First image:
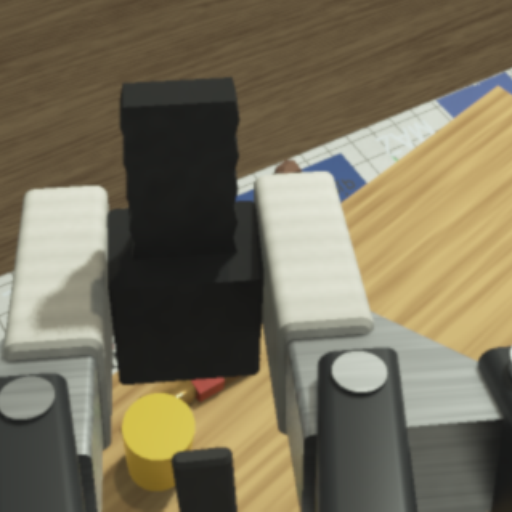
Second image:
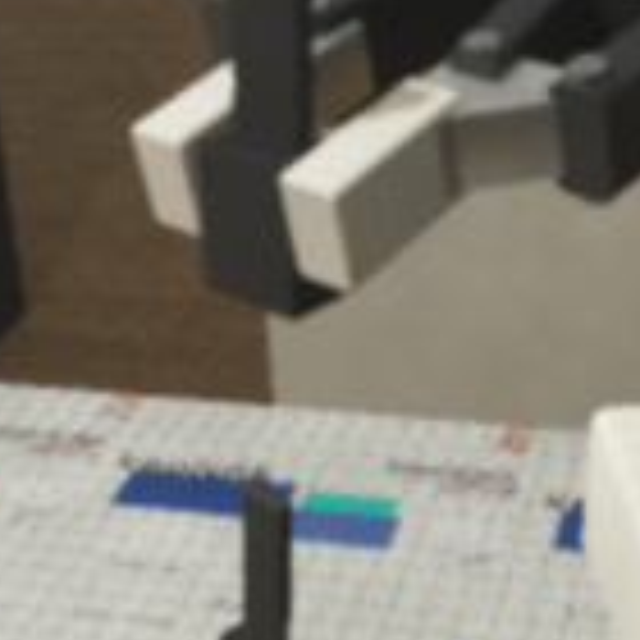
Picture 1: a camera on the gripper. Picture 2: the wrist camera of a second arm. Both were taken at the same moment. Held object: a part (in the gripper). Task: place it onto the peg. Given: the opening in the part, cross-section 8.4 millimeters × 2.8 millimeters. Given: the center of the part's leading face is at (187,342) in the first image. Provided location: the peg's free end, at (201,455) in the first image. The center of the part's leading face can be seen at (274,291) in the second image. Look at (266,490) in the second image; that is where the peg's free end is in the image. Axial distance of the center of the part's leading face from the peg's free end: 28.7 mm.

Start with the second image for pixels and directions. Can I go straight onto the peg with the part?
No. Tilt the part's rear end 3.3° toward the camera, pivoting on its leading end. Move the part 1 mm left and 1 mm toward the camera. Then guide it straight on.

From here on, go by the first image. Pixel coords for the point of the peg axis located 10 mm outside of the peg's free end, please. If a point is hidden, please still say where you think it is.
(196,415)

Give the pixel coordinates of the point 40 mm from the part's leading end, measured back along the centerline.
(178,98)

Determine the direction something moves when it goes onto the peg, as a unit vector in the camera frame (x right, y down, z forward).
[0.03, 0.75, 0.66]

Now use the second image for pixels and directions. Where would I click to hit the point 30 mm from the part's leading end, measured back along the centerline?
(272,54)

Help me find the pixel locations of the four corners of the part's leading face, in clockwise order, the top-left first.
(200,286), (257,261), (349,296), (293,323)

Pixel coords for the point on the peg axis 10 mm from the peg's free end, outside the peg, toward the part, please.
(266,425)

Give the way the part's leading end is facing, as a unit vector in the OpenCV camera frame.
[-0.01, 0.92, 0.39]

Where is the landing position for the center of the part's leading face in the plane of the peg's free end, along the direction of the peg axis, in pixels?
(274,485)

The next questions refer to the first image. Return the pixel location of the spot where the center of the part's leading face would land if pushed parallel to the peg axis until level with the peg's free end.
(202,466)

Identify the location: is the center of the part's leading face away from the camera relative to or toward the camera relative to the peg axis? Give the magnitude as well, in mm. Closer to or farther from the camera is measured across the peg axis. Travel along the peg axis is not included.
toward, 2 mm

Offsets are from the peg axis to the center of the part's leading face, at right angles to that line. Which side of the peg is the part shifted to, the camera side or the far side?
The camera side, 2 mm.
